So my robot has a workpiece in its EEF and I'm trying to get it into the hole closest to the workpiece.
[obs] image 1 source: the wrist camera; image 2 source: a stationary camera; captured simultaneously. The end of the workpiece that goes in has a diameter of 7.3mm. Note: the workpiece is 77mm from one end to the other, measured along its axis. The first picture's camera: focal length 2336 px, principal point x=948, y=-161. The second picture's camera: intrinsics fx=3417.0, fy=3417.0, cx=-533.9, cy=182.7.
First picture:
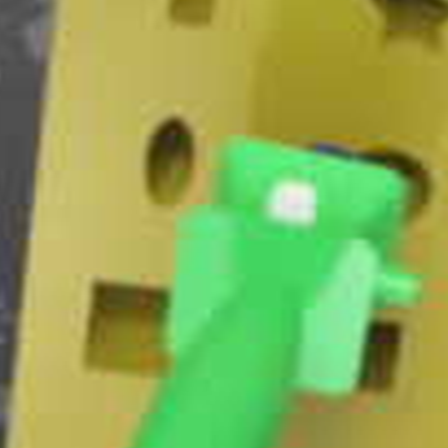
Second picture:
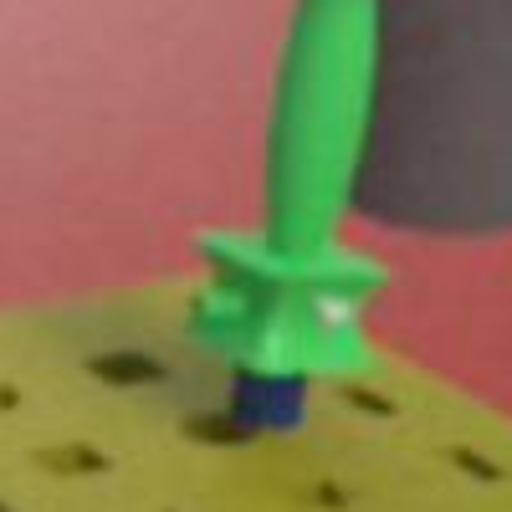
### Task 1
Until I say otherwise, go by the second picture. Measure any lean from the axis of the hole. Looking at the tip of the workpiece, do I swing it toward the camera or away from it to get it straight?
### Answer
Away
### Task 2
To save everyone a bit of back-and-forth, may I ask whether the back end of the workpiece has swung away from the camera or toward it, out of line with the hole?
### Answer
Away
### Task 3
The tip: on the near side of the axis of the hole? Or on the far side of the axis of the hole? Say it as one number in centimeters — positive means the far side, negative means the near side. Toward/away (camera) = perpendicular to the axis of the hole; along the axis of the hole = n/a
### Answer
+0.20
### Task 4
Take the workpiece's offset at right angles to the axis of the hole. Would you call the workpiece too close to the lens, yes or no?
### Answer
No
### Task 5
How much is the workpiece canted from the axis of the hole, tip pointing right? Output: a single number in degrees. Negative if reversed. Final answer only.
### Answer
-6
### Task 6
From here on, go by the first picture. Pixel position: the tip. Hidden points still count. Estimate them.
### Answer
x=327, y=179
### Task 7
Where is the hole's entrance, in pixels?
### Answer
x=383, y=189
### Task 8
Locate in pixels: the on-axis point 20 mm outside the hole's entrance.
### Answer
x=364, y=333
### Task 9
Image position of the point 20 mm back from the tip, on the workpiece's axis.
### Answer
x=260, y=323
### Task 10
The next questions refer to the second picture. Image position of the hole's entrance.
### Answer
x=219, y=429
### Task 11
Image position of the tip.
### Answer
x=263, y=417
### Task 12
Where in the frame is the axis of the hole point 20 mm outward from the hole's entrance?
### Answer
x=228, y=244
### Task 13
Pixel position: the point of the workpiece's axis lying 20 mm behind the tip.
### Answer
x=296, y=228
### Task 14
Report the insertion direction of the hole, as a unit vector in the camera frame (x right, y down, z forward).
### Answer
[0.03, 0.94, 0.34]
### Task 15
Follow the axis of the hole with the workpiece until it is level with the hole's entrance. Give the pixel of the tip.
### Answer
x=263, y=424
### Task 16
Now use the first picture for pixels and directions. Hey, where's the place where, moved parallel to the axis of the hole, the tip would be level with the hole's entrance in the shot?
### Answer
x=328, y=174
